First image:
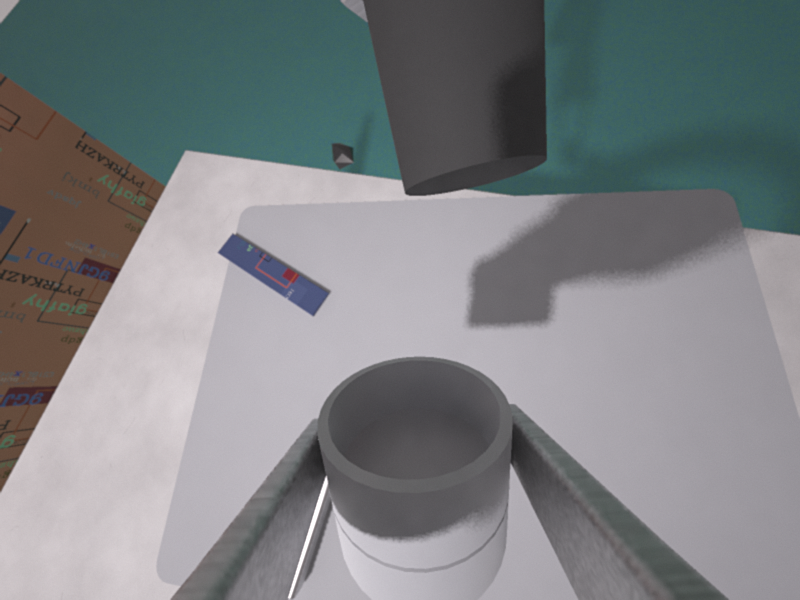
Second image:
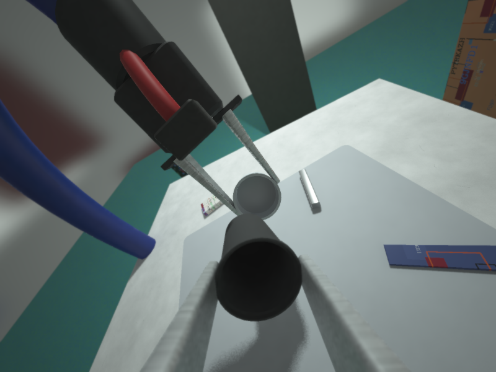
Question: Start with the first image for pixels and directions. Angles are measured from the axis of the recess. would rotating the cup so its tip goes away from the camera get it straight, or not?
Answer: yes

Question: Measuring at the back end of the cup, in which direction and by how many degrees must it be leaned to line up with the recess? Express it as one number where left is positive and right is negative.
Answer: -7°

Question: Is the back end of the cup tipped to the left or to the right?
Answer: left

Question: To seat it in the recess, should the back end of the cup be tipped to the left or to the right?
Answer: right

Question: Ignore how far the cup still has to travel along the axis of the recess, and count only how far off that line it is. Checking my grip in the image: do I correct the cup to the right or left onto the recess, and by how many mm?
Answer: Left, 17 mm

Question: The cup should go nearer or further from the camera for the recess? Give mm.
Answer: Nearer, 9 mm.

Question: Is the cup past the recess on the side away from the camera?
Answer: Yes

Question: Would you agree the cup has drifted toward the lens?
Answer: No
